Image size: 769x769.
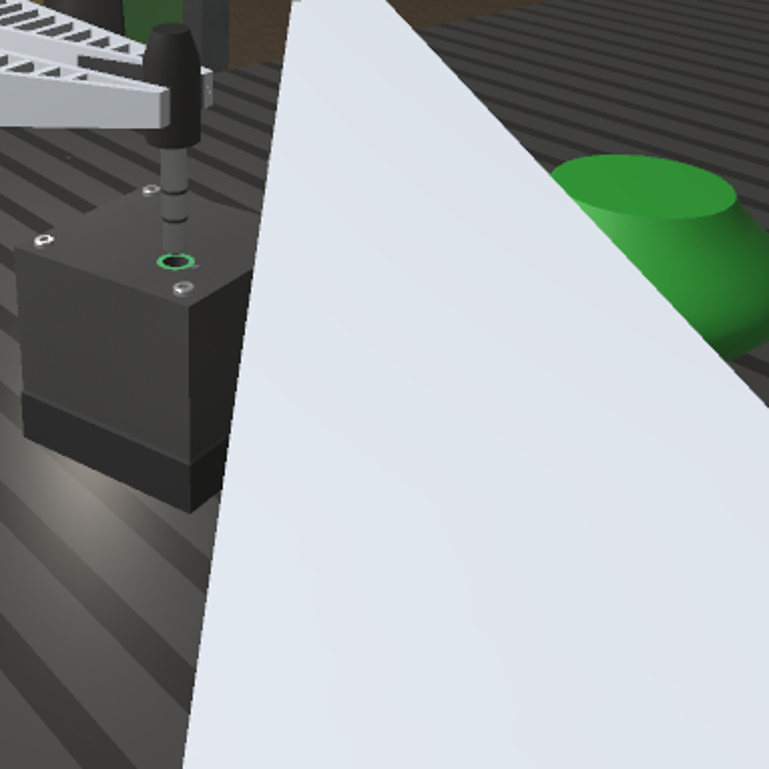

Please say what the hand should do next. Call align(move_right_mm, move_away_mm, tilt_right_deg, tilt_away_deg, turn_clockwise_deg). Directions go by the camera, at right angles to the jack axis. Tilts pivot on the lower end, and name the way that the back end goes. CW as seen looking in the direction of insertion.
align(0.0, 0.0, 1, 3, 0)
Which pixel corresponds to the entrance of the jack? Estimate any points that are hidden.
(175, 261)
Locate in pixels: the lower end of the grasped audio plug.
(175, 250)
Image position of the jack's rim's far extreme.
(175, 256)
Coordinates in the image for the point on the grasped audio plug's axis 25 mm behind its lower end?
(173, 157)
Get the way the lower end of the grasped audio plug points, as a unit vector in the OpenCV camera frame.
[0.01, 0.91, 0.42]
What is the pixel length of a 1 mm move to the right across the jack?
4.0
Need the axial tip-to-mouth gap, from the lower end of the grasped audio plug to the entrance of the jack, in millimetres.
3.0
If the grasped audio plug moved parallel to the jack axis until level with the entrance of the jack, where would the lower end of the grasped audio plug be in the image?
(175, 261)
